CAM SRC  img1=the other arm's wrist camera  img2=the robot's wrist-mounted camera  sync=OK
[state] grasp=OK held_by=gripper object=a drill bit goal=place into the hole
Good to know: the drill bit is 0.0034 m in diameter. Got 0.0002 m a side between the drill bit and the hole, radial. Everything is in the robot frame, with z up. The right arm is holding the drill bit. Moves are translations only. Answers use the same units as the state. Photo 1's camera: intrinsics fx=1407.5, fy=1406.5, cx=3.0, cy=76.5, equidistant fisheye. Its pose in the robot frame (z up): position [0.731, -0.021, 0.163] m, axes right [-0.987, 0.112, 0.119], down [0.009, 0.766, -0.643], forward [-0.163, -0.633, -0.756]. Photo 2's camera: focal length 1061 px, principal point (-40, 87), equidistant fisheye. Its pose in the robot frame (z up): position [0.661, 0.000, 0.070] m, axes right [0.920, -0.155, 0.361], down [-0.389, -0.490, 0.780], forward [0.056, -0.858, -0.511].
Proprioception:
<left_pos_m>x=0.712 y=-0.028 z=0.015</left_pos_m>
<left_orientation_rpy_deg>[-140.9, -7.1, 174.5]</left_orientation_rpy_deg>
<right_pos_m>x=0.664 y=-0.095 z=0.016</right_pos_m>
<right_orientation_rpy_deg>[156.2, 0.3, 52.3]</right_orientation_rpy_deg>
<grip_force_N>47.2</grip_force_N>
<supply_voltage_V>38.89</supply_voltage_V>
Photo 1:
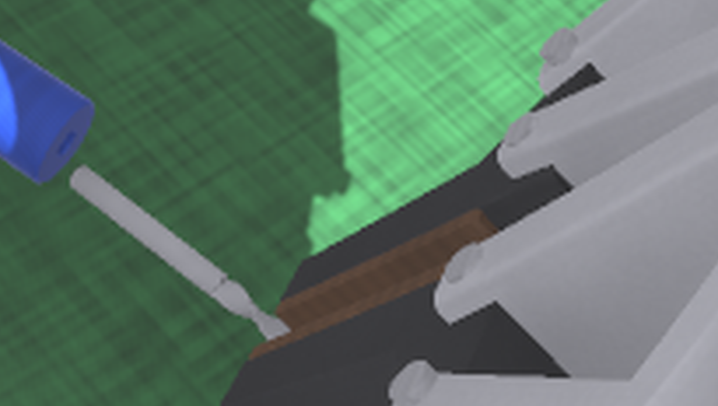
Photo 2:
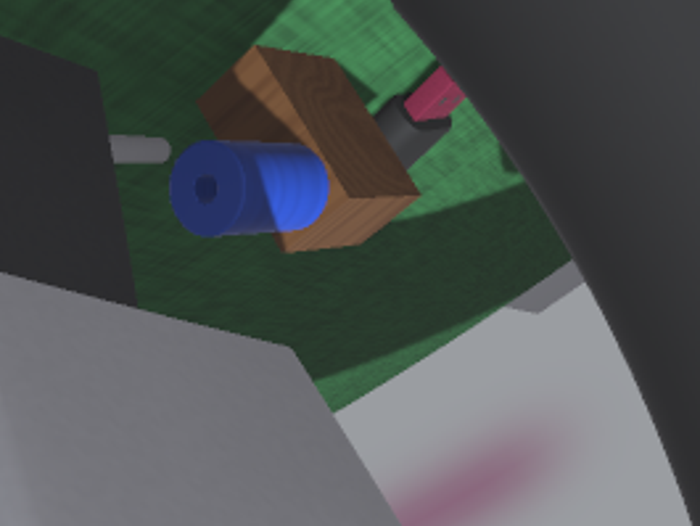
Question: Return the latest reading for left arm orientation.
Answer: [-140.9, -7.1, 174.5]
